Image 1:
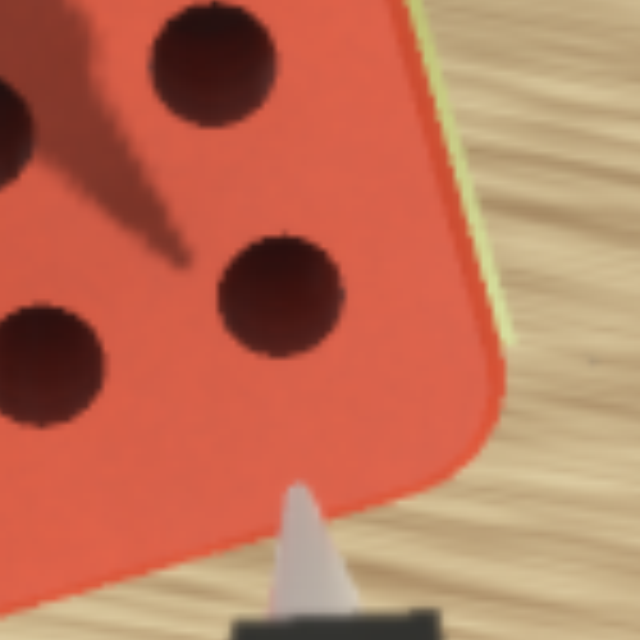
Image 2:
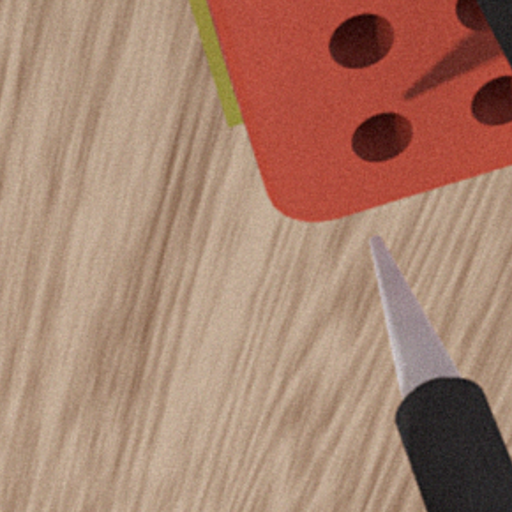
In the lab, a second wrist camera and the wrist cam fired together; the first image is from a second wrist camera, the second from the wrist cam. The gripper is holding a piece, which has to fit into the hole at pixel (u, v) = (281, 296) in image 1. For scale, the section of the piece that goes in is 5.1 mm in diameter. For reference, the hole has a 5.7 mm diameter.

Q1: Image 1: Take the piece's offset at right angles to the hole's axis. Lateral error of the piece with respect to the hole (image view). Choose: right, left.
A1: Left

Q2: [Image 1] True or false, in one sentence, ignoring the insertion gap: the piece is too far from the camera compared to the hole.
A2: True, it is too far from the camera.

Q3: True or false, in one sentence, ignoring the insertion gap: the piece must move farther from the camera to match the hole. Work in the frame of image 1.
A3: False, it must not move farther from the camera.
